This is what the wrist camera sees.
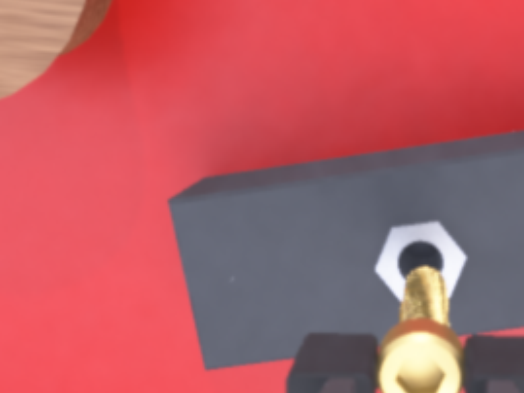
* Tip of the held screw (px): (425, 287)
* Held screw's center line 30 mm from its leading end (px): (421, 355)
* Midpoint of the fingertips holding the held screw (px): (420, 362)
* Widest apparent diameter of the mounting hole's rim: 47 px
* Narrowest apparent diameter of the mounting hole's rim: 45 px
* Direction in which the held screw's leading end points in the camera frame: [0.03, -0.28, 0.96]
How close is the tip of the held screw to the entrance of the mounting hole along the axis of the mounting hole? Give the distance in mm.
Hard to tell when looking along the axis: about 0 to 14 mm. A look from the side would settle it.
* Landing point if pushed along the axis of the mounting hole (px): (426, 269)
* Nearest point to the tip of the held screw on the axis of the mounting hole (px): (419, 280)
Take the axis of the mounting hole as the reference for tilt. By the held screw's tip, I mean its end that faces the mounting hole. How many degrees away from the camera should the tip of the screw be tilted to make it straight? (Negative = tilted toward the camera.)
3°
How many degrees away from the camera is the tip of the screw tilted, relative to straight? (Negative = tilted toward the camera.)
-3°
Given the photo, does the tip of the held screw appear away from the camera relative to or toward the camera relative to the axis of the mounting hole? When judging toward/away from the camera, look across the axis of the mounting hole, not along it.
Away
